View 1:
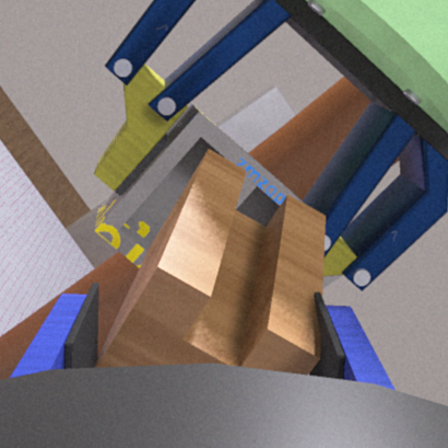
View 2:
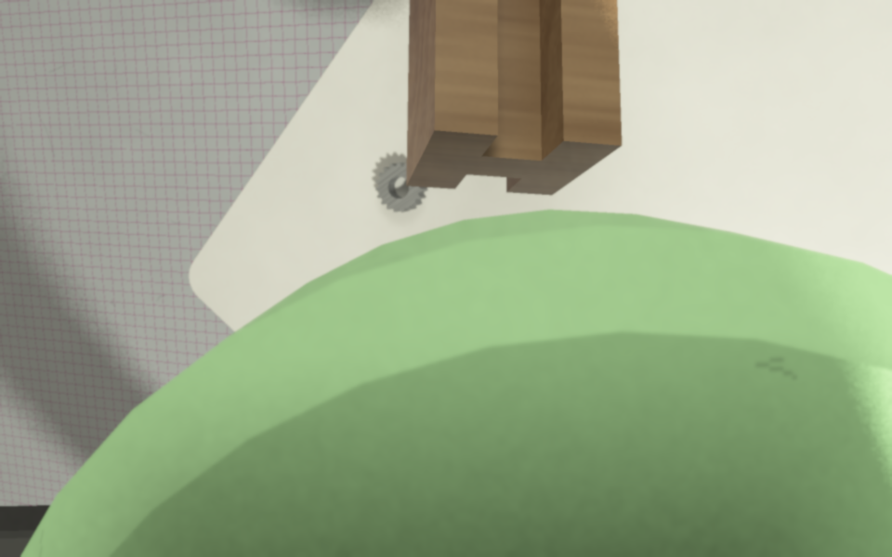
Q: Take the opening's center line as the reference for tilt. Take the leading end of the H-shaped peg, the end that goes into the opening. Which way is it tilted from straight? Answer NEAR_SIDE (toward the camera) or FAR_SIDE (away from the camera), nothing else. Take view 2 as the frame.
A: NEAR_SIDE
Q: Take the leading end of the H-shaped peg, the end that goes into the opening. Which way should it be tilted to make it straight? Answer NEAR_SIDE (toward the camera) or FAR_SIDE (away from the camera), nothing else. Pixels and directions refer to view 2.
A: FAR_SIDE
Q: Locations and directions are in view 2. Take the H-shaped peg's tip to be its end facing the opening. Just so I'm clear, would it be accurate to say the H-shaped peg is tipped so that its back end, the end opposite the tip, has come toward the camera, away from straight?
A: No
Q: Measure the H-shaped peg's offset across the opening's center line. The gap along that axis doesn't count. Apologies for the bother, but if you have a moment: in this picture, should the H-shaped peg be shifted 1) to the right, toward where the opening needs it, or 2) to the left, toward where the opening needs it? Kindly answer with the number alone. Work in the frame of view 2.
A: 2
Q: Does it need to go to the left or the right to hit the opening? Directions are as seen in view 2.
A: left
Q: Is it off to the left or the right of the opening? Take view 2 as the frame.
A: right
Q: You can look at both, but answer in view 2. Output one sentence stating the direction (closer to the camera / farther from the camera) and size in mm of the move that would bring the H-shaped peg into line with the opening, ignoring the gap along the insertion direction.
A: Move it 5.7 mm farther from the camera.
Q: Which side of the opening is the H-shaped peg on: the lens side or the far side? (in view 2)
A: the lens side
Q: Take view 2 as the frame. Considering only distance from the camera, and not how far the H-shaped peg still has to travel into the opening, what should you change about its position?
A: Move it farther from the camera
